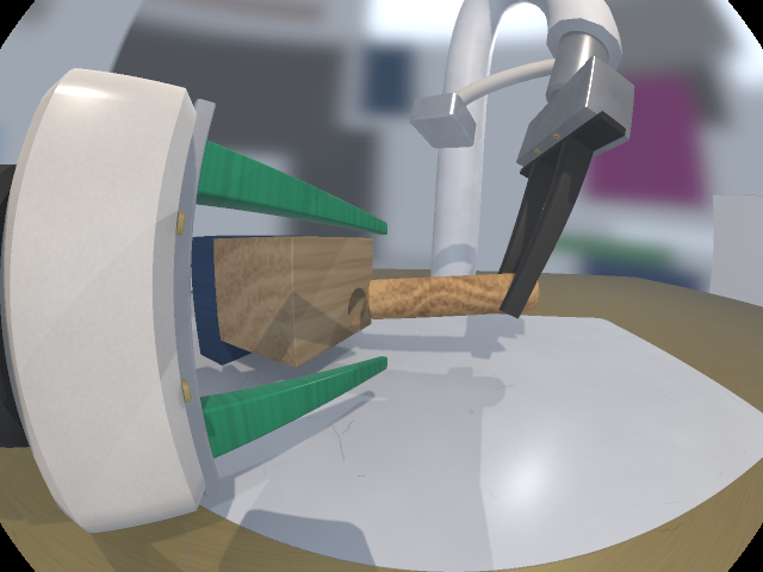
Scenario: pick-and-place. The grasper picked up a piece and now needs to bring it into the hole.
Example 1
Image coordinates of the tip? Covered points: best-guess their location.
[369, 299]
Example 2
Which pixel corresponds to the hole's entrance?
[357, 306]
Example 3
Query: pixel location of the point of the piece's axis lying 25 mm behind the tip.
[406, 298]
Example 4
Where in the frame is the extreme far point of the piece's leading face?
[372, 301]
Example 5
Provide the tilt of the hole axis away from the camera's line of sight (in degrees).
63
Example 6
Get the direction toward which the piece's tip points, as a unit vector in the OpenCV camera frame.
[-0.99, 0.05, 0.14]
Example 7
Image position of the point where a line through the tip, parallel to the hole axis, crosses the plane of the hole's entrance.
[357, 298]
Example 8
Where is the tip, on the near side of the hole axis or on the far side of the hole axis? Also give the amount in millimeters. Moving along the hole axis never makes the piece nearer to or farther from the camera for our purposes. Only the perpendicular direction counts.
1.4 mm to the near side
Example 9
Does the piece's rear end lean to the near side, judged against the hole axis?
no
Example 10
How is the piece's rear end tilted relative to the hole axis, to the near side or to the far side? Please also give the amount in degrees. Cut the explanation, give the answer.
14 deg to the far side
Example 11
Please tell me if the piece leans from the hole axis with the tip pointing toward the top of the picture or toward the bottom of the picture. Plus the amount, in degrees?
9 deg down
